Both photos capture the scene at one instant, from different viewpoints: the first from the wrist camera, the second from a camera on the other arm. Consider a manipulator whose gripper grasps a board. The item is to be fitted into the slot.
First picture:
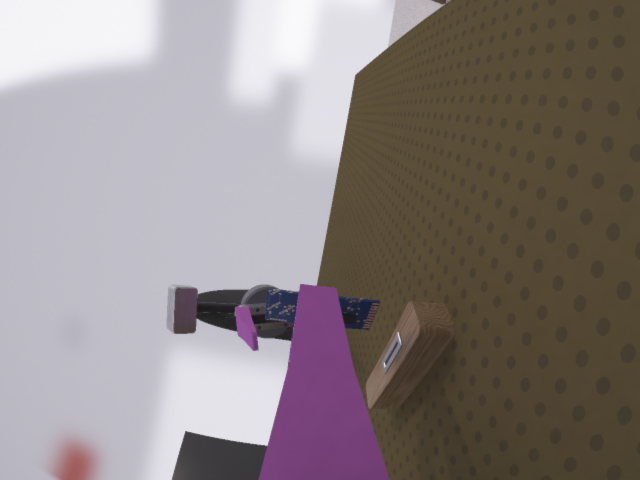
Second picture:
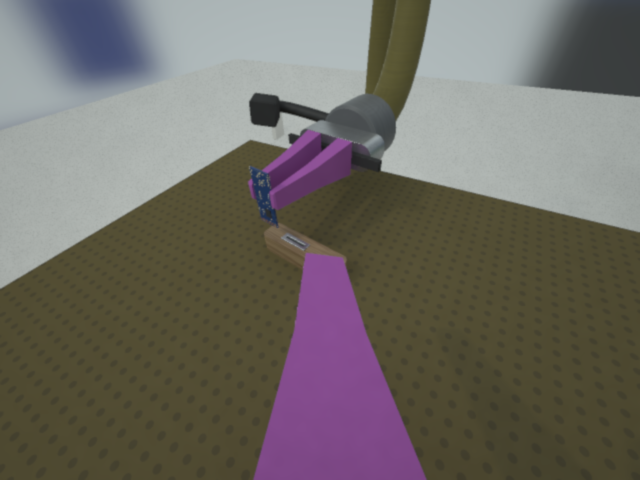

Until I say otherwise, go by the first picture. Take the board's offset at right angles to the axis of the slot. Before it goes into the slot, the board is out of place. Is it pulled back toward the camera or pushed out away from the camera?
Pulled back
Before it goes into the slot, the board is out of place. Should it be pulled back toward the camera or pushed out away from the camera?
Pushed out
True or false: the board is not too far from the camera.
True
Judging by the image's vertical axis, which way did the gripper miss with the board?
Up
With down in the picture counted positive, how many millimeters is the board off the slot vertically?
-21 mm
